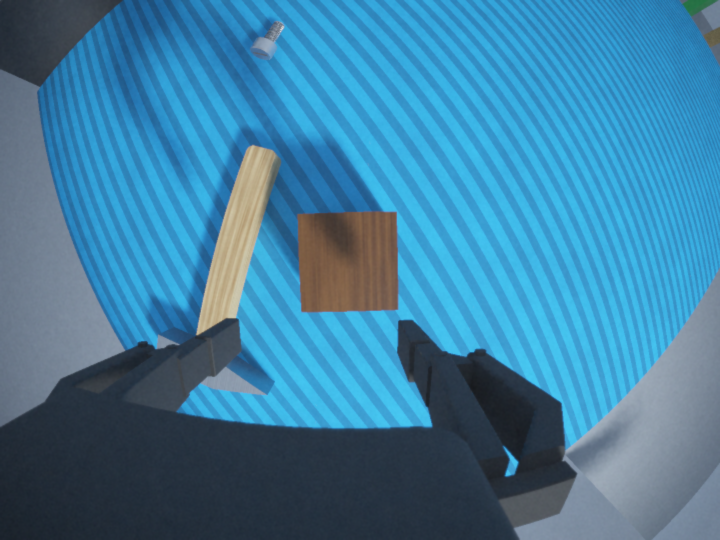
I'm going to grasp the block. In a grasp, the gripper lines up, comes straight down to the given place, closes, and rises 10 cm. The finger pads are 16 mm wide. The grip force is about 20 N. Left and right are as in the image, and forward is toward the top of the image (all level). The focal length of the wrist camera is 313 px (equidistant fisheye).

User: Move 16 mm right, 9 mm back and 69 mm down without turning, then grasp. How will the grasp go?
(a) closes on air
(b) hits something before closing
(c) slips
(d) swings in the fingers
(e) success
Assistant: a

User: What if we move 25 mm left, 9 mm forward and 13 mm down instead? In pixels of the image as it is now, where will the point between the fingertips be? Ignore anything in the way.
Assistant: (275, 314)

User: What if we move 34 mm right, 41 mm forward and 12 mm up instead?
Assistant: (383, 261)

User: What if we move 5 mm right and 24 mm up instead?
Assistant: (321, 353)

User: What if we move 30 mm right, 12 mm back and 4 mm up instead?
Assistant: (374, 362)
